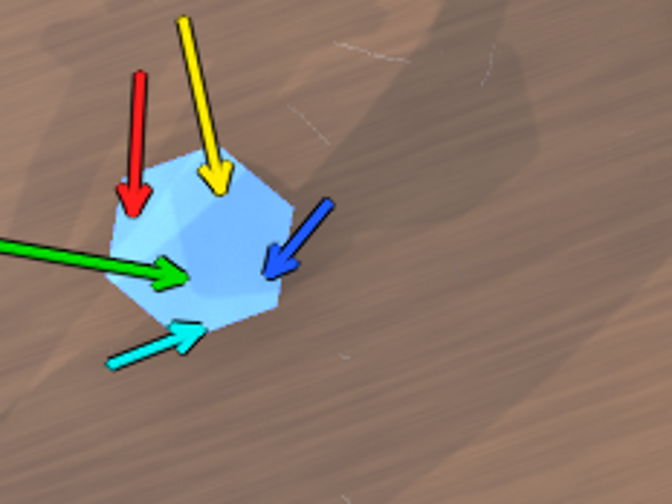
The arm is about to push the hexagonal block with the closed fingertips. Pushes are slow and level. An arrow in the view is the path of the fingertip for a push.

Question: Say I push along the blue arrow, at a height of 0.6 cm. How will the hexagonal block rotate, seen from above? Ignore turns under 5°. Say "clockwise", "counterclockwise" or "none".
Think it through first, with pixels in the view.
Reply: The push goes from [327, 203] to [269, 273].
In the view, it goes mostly down.
The center of mass is at [198, 242].
The push's line passes right of the center of mass.
Pushing down, right of the center of mass, turns it clockwise.
Answer: clockwise
